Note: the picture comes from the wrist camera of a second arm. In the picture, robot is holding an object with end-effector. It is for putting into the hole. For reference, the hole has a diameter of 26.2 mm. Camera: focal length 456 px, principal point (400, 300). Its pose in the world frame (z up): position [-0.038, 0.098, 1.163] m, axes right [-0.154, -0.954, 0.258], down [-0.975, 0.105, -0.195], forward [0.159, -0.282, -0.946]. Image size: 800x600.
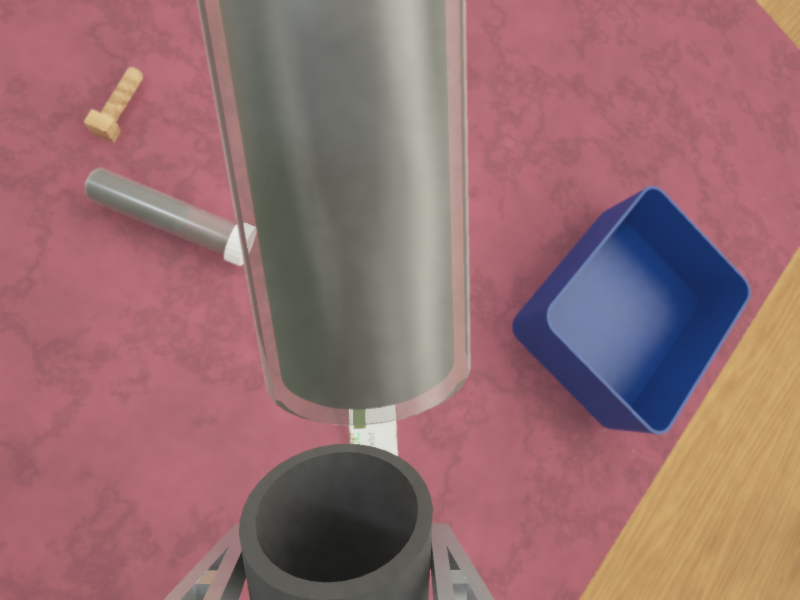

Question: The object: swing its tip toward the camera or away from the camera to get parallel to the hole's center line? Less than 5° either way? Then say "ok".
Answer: ok
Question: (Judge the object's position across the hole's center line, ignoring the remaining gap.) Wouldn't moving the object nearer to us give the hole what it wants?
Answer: No
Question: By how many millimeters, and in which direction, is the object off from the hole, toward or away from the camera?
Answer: 6.7 mm toward the camera
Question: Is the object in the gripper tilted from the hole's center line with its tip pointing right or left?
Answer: right
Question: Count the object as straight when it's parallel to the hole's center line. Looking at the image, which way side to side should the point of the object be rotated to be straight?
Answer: Left
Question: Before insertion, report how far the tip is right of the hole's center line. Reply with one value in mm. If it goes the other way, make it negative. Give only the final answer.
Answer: 5.2
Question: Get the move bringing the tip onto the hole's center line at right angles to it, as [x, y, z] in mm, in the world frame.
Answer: [4.1, 3.9, -6.3]
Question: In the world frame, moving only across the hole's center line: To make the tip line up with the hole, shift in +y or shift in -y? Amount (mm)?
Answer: +y, 3.9 mm
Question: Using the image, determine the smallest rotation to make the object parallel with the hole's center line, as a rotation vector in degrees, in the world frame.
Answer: [2, -4, -3]
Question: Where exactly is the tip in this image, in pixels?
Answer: (369, 372)
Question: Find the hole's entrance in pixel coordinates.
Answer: (338, 506)
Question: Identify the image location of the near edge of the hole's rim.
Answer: (338, 581)
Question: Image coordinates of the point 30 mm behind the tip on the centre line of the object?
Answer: (346, 122)
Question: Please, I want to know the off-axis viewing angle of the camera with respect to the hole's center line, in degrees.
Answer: 44°
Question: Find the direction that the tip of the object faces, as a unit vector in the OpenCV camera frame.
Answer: [0.06, 0.94, 0.33]
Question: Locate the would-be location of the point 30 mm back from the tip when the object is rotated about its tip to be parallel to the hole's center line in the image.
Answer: (365, 121)
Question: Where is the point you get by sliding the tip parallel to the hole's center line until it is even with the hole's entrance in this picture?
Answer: (372, 538)
